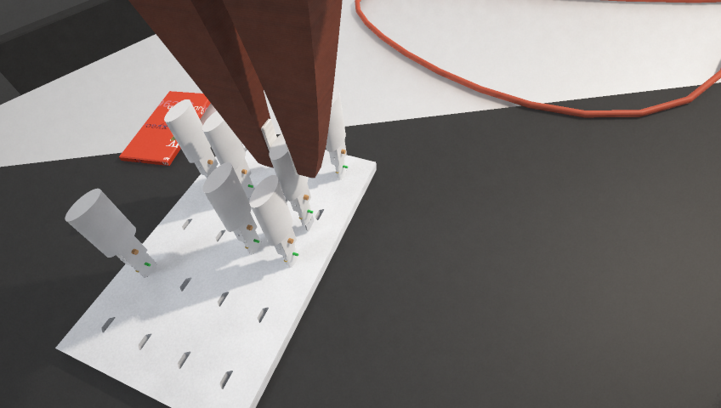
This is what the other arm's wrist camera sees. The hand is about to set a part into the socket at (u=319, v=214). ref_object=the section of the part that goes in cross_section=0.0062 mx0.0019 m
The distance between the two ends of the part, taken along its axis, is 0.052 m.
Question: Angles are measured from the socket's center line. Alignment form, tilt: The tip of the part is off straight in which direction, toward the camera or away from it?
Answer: The tip is off straight by 2° away from the camera.
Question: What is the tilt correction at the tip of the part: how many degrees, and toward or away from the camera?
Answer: 2° toward the camera
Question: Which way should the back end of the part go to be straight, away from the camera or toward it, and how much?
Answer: Away from the camera, 2 degrees.
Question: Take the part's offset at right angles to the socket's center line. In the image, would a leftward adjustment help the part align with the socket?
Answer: No
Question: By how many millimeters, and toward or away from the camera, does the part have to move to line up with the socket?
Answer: 5.5 mm away from the camera.
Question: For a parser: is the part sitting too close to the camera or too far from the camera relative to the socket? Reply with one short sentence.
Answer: It is too close to the camera.
